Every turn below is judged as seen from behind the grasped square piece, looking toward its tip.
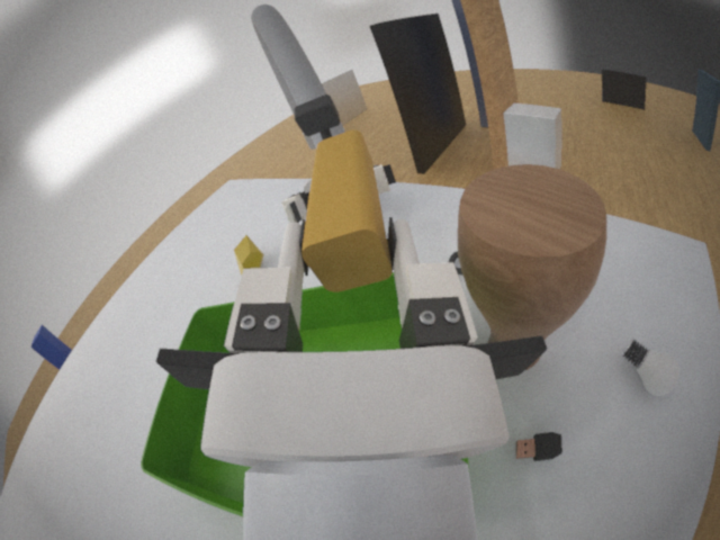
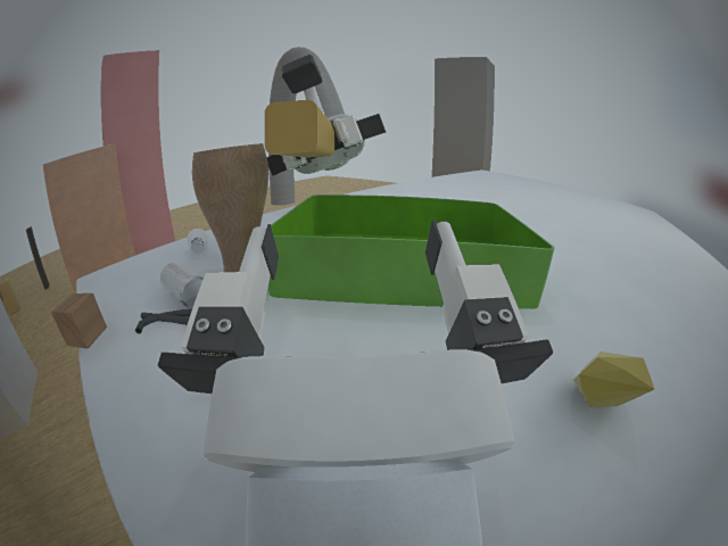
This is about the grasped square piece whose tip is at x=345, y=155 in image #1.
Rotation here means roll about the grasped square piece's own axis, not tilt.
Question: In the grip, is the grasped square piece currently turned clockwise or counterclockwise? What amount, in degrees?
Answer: counterclockwise, 20 deg
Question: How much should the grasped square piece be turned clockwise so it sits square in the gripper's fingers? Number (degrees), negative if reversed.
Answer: 20
